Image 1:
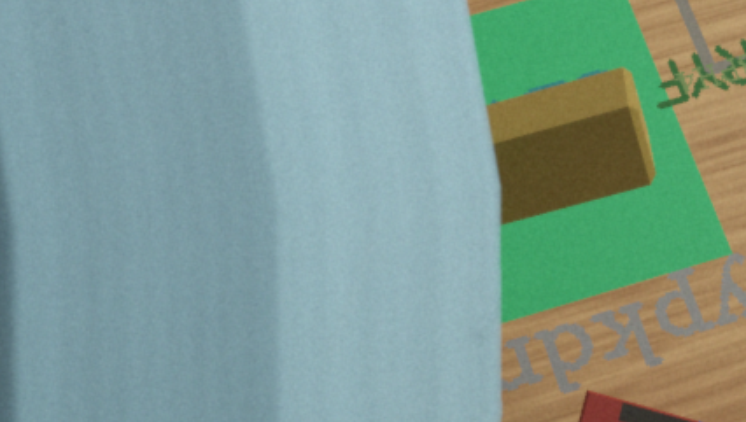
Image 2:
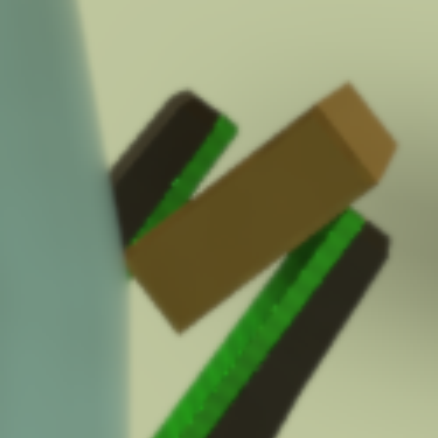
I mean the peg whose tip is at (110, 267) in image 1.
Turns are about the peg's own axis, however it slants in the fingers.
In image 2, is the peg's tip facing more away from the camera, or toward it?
toward
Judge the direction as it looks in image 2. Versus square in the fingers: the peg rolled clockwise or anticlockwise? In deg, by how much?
15° clockwise
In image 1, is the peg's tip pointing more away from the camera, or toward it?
away
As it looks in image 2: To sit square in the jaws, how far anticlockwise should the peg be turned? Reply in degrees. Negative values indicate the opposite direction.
15
